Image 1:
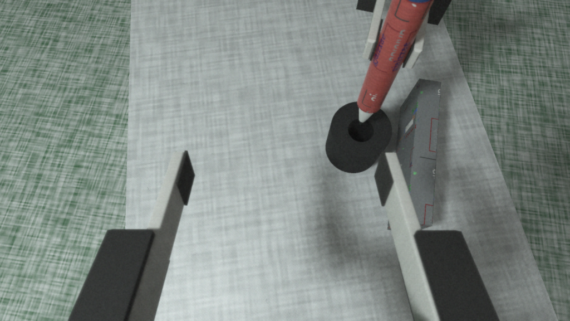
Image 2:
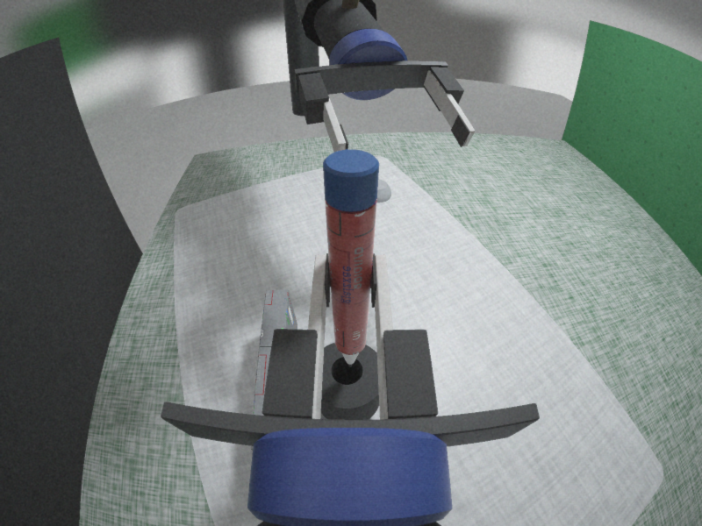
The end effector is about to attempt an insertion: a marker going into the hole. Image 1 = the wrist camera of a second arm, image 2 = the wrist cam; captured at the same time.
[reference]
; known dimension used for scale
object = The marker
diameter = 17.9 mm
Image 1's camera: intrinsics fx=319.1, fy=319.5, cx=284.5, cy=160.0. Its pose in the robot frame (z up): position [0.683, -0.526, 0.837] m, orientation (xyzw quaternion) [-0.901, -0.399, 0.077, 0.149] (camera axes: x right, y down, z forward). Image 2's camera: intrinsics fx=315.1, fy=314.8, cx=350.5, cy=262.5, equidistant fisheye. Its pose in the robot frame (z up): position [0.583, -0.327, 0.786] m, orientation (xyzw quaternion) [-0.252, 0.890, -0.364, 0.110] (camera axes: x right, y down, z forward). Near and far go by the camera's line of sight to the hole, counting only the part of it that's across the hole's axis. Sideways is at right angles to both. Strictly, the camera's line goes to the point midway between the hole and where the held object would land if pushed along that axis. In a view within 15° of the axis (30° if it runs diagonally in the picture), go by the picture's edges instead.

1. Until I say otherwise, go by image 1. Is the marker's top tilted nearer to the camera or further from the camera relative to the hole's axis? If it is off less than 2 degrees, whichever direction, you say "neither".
neither
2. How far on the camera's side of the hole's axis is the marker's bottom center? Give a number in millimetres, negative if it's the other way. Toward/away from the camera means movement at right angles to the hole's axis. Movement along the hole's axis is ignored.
-0.5
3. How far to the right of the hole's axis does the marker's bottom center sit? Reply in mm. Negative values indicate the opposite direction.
-2.5
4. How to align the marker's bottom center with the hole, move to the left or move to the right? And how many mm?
Right, 2.5 mm
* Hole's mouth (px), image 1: (360,130)
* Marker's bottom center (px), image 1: (360,124)
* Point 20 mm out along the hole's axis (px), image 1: (365,119)
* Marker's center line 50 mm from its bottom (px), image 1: (374,90)
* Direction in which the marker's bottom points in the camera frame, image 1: [0.03, 0.35, 0.94]
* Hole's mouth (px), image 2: (347,370)
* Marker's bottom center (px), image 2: (350,366)
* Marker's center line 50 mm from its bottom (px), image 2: (350,327)
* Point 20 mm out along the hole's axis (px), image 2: (346,357)
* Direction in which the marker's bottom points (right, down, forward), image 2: [0.00, 0.69, 0.73]
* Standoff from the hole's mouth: 8.8 mm
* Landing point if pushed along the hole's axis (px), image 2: (350,371)
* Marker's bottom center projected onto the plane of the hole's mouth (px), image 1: (358,128)
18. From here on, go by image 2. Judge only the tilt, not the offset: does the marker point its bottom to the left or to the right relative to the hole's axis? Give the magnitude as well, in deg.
Left, 1 degree
